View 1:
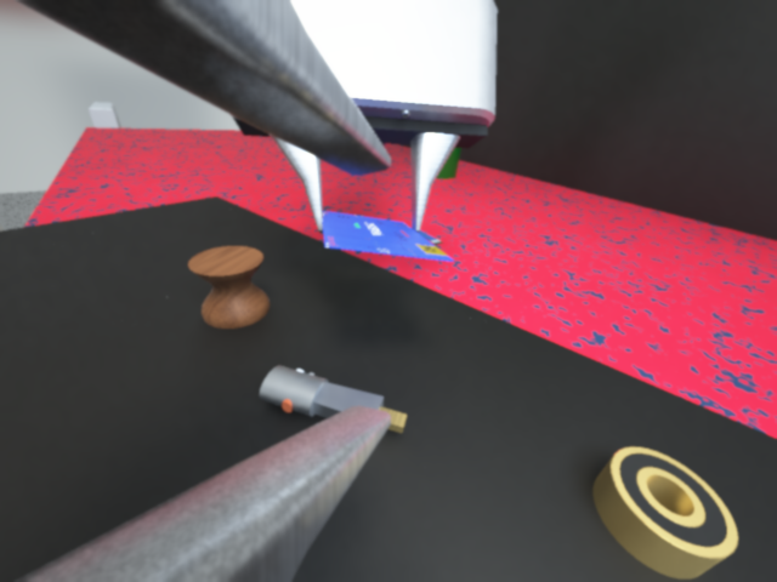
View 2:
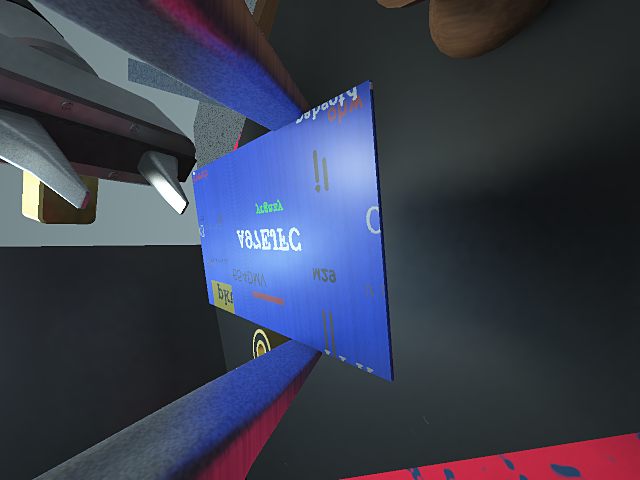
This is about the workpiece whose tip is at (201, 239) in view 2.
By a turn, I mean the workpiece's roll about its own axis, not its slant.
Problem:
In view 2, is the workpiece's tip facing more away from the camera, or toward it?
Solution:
away
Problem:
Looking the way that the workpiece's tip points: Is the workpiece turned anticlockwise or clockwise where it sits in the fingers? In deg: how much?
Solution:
8° anticlockwise
